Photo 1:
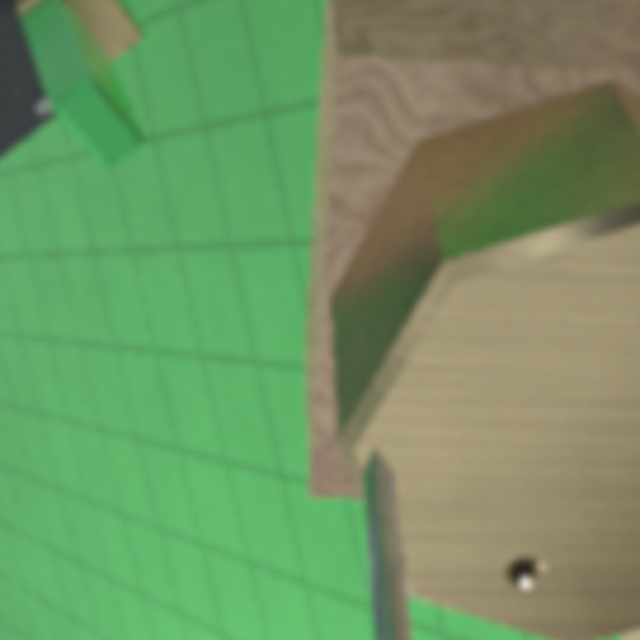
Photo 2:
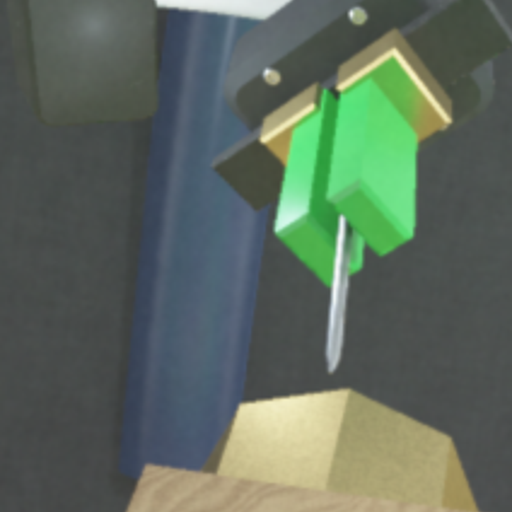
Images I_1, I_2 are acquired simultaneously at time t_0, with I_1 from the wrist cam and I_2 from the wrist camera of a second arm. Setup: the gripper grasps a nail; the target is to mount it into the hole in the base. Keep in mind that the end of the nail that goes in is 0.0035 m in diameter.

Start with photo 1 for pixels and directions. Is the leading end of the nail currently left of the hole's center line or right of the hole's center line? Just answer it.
left
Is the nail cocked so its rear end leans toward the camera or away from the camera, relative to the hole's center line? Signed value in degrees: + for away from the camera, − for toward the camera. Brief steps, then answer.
If it were straight, the nail would be seen about 37° from end-on
It's seen about 32° from end-on
Its rear end leans 37 - 32 = 5° toward the camera, so its tip points away from the camera
Final answer: -5
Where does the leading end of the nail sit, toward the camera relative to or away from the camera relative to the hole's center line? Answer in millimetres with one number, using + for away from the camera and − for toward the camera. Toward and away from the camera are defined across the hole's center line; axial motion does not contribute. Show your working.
Photo 1: tip at [375, 450], hole at [523, 571]
Photo 2: tip at [331, 372], hole at [420, 472]
Let g be the gap along the axis, d the offset away from photo 1's camera, and s the offset to the right in photo 1
s ≈ -15.2 mm
In photo 1 it looks -16.5 mm out along the axis: 0.69 g + 0.72 d + 0.05 s = -16.5
In photo 2 it looks -24.2 mm across the axis (right is positive): 0.97 d - 0.24 s = -24.2
Solving: g = 7.1 mm, d = -28.7 mm
Final answer: -28.7
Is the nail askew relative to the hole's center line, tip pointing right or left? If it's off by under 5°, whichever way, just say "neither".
neither
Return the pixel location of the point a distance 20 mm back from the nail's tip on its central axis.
[385, 556]
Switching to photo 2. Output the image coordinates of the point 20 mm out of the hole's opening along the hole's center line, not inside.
[429, 418]
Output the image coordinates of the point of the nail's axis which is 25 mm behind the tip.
[338, 305]
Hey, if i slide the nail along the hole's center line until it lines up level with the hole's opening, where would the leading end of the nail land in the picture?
[325, 392]
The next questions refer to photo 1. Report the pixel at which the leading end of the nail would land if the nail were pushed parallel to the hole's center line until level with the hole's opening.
[372, 412]
